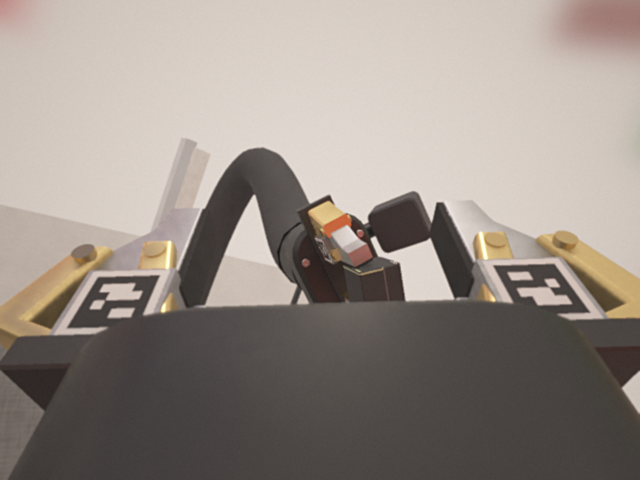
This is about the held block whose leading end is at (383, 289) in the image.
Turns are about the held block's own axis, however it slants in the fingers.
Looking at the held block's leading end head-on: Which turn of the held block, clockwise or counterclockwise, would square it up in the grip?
counterclockwise

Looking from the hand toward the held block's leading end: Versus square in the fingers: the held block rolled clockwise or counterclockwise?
counterclockwise

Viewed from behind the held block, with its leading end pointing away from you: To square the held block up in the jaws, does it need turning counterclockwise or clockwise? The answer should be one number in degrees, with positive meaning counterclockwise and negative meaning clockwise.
-15.6

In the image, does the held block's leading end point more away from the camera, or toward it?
toward

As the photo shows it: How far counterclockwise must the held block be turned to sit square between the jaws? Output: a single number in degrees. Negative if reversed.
15.6
